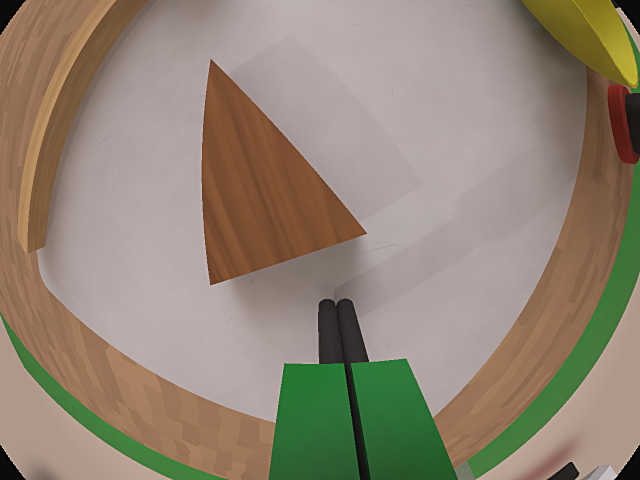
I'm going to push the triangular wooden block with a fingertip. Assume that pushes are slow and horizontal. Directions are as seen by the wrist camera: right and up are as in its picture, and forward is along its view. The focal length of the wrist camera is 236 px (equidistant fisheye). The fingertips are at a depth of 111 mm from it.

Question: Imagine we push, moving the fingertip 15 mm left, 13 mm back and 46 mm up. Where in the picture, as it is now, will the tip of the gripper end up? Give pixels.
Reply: [301, 217]

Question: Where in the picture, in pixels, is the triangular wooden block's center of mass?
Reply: [259, 188]

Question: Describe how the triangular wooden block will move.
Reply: It slides, and turns counterclockwise by about 10° (seen from above).
